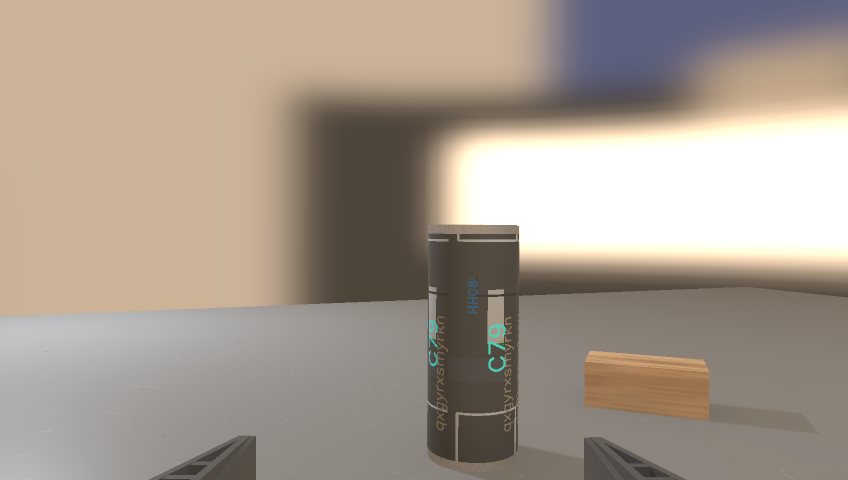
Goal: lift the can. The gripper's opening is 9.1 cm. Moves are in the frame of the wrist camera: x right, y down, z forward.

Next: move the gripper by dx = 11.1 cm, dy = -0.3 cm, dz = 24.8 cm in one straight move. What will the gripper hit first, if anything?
The can

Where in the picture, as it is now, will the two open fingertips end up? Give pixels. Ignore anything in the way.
(514, 320) and (641, 321)
